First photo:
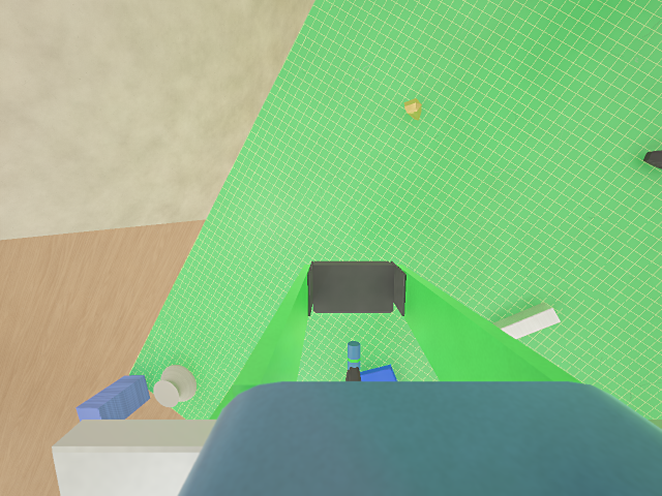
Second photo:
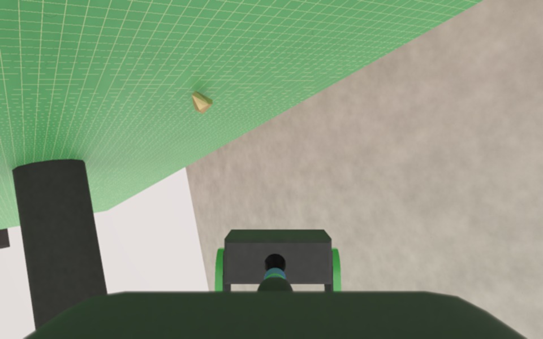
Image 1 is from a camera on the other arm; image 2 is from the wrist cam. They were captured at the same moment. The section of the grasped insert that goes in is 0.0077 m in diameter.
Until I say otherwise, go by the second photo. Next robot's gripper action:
It's lined up and straight, so push it straight in.
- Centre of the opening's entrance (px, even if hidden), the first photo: [354, 309]
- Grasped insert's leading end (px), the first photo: [353, 343]
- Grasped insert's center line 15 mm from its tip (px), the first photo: [353, 367]
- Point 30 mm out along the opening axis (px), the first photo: [353, 358]
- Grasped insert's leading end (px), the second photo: [275, 278]
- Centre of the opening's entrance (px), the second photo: [275, 264]
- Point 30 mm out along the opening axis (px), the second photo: [275, 286]
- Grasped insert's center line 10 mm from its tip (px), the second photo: [275, 286]
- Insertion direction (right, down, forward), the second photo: [0.00, 0.00, 1.00]
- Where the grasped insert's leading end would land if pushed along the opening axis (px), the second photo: [275, 264]
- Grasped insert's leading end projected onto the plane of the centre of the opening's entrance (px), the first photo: [354, 308]
